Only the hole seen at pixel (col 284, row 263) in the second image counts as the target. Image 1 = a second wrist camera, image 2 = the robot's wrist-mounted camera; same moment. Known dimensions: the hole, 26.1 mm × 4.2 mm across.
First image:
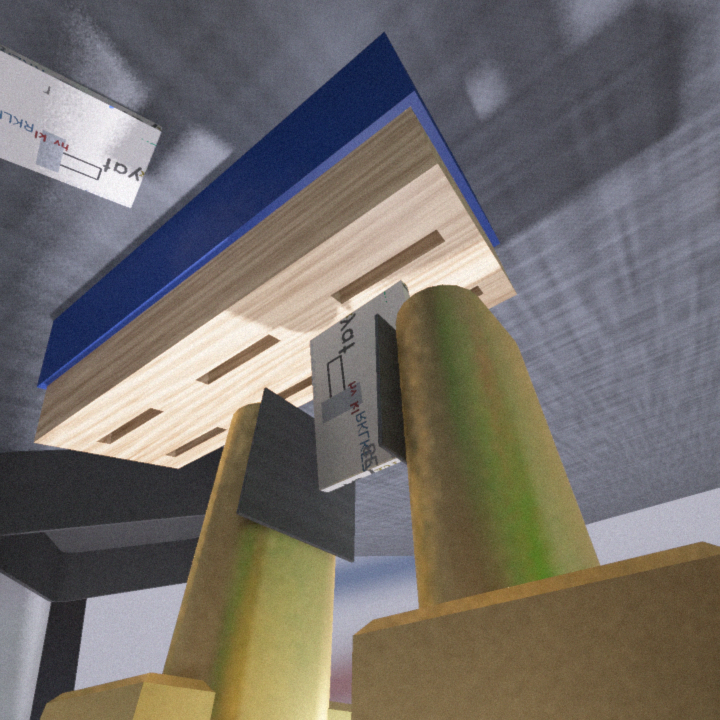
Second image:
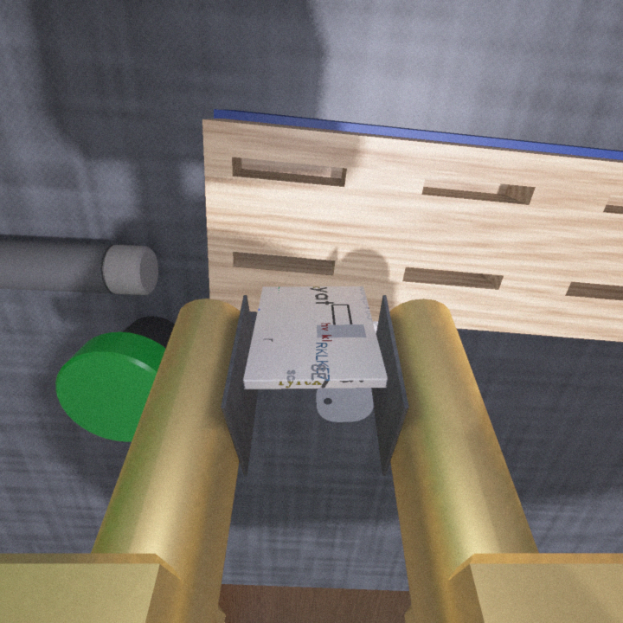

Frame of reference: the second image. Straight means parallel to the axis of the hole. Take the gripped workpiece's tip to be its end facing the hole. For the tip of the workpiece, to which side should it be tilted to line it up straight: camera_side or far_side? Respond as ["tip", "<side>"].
["tip", "far_side"]

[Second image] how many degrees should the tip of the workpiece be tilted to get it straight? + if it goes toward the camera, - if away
-4°

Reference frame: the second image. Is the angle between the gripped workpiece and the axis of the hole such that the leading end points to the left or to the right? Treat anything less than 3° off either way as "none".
none

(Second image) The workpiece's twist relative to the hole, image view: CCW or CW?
CCW

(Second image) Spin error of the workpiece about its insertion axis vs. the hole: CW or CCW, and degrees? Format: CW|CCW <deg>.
CCW 5

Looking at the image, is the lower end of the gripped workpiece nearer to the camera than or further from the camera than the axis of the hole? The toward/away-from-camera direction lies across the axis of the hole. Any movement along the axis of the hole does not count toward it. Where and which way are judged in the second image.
further

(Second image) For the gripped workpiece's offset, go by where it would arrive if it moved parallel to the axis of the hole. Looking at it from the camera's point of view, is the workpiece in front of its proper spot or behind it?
behind

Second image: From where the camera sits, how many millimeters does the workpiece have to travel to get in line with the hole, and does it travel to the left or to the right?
7.9 mm, to the left
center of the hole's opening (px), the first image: (385, 269)
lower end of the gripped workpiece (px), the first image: (355, 313)
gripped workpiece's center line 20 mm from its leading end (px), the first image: (368, 401)
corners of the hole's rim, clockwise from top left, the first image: (330, 295), (436, 229), (445, 241), (341, 304)
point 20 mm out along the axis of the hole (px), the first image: (409, 348)
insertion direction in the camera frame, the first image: [-0.19, -0.83, 0.53]
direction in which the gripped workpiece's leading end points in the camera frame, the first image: [-0.13, -0.81, 0.58]
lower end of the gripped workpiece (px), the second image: (313, 289)
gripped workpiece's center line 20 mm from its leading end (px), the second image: (314, 340)
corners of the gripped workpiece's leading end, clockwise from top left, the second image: (262, 286), (363, 285), (362, 293), (263, 294)
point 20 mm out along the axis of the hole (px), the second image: (276, 298)
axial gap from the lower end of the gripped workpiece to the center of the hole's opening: 8.6 mm
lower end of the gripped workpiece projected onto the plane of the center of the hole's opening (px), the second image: (313, 276)
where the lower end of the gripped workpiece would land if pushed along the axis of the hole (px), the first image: (348, 282)

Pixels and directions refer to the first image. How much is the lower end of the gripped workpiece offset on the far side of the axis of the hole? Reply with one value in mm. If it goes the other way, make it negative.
+0.7

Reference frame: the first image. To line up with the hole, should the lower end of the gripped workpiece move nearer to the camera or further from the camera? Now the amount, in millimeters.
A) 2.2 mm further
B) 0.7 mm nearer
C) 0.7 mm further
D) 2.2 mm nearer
B

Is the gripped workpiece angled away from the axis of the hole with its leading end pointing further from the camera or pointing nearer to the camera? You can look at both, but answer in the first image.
further

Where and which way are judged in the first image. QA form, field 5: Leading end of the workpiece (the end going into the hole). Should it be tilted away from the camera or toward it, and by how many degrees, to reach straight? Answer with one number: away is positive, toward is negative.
-3°
